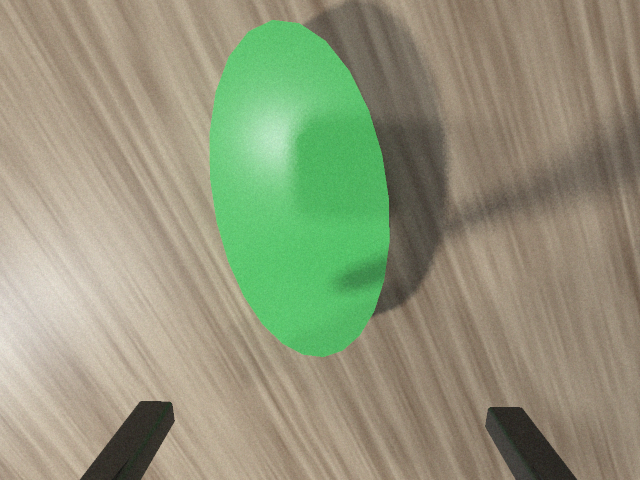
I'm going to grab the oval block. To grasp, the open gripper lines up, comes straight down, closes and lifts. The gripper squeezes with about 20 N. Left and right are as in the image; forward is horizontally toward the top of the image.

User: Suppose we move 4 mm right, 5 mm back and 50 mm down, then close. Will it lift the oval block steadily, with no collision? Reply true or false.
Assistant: false
